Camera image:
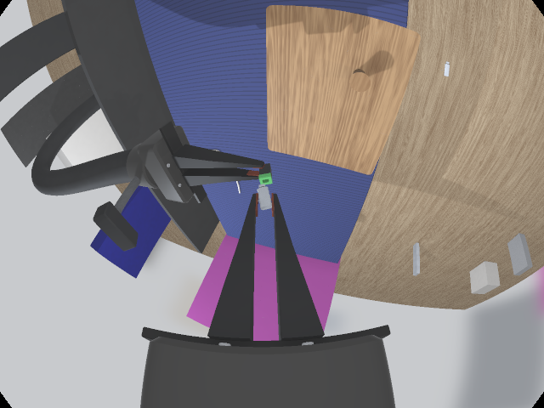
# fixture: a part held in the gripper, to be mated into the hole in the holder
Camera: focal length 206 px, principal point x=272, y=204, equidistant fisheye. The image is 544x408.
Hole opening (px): x=265, y=181
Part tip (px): x=261, y=185
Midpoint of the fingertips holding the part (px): x=264, y=196
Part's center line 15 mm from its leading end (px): x=264, y=196
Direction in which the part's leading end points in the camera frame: [-0.16, -0.69, 0.71]
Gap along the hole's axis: 16.1 mm
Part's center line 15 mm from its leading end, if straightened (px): x=262, y=196
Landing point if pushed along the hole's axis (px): x=261, y=174
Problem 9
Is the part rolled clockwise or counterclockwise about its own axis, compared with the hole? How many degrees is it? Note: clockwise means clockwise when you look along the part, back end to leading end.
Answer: Hard to tell from this view: somewhere between 41° clockwise and 10° counterclockwise. A closer look or another angle would help.
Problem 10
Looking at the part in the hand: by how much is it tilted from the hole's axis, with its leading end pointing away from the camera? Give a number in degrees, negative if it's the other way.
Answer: 1
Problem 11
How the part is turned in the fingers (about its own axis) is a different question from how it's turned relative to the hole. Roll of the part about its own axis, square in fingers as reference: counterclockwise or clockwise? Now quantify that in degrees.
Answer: Unclear from this view: probably between 12° clockwise and 40° counterclockwise. I'd look again from closer, or from another side.
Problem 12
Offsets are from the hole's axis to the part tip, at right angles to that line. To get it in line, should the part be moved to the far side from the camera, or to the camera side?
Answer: To the far side from the camera, 7.7 mm.
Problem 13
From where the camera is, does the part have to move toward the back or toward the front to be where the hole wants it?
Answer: back
